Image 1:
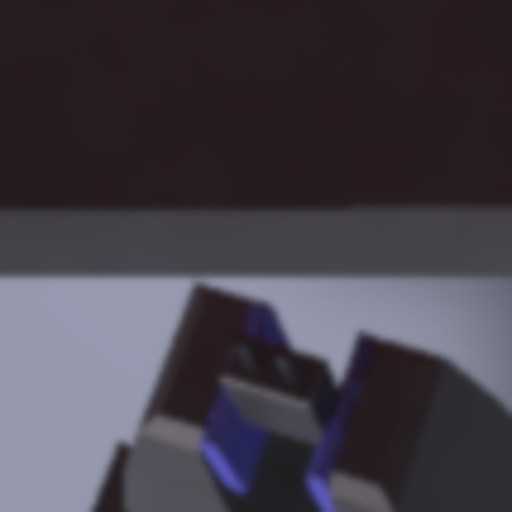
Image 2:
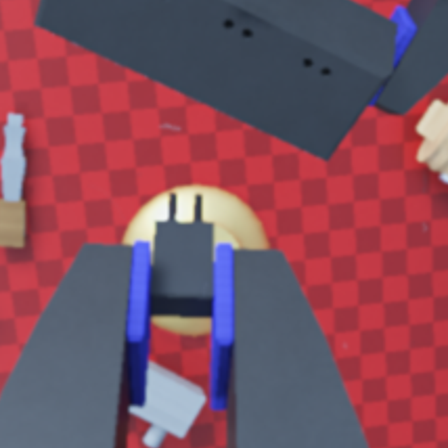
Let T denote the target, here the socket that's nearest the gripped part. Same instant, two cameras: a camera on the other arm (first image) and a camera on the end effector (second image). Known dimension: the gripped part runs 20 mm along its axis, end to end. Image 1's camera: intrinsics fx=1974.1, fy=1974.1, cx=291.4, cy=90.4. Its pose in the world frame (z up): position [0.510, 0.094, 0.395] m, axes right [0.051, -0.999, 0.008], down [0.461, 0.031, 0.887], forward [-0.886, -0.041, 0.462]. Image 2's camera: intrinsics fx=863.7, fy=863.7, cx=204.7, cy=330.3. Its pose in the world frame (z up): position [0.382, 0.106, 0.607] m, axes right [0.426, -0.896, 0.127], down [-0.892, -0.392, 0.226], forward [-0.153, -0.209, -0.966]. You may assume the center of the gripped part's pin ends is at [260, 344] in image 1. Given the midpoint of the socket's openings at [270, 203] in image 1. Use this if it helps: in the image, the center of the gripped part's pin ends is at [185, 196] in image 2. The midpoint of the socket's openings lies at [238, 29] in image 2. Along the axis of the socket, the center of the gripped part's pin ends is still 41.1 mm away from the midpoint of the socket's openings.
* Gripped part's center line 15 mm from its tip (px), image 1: [287, 395]
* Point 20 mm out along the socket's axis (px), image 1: [265, 281]
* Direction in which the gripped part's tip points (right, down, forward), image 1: [-0.14, -0.41, -0.90]
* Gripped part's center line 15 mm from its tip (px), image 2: [182, 275]
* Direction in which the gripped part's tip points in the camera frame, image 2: [0.01, -0.78, 0.63]
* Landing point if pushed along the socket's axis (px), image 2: [238, 28]
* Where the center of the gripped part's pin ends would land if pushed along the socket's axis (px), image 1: [270, 204]
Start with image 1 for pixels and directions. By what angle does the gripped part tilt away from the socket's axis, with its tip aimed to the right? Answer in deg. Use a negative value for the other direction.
-10
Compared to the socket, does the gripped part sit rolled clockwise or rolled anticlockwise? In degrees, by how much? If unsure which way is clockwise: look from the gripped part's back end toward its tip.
20° anticlockwise
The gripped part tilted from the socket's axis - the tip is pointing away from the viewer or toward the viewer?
Away
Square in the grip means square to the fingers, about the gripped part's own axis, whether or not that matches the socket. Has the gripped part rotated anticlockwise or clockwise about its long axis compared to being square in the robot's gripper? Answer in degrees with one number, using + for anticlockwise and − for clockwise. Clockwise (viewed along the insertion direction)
0
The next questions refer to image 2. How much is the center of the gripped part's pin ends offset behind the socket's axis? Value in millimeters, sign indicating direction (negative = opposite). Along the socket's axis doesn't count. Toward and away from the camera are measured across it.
0
